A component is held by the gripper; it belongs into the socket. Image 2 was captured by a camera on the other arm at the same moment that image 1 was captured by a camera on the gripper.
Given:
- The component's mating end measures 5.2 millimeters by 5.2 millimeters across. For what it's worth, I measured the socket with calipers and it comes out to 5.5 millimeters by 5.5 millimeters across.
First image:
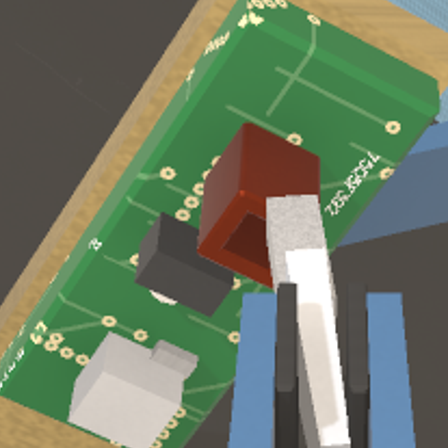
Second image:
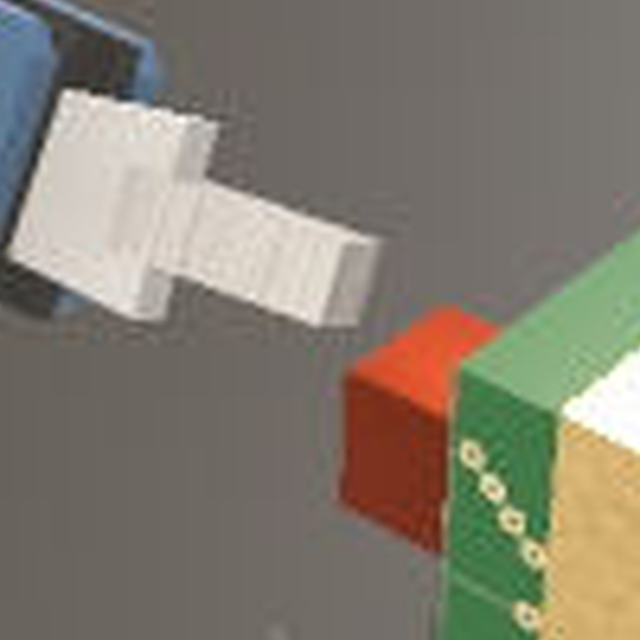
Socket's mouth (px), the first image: (258, 242)
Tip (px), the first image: (291, 214)
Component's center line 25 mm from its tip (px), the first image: (321, 396)
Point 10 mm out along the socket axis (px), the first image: (254, 304)
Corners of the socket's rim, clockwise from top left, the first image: (248, 213), (294, 235), (267, 271), (222, 249)
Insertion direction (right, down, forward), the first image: [0.01, -0.52, 0.85]
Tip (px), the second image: (351, 284)
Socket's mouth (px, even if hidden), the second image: (389, 403)
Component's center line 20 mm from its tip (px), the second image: (67, 182)
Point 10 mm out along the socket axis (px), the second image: (260, 338)
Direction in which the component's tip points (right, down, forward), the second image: [0.85, 0.35, -0.40]
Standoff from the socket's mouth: 3.1 mm
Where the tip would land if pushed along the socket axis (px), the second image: (394, 304)
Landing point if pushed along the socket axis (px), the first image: (291, 196)
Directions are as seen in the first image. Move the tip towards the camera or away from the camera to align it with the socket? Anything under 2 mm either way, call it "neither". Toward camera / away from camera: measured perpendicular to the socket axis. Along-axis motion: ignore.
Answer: Away
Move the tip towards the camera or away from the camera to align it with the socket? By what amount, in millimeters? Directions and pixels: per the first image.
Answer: Away, 6.1 mm
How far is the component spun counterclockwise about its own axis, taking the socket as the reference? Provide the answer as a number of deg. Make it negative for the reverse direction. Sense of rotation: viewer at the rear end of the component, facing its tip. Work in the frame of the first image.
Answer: +31
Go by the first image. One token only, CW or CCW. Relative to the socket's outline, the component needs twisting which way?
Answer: CW
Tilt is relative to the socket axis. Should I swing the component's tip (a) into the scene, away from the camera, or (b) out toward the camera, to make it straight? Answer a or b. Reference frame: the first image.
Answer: a
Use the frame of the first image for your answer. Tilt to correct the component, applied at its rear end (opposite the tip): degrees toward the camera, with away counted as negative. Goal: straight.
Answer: 4°
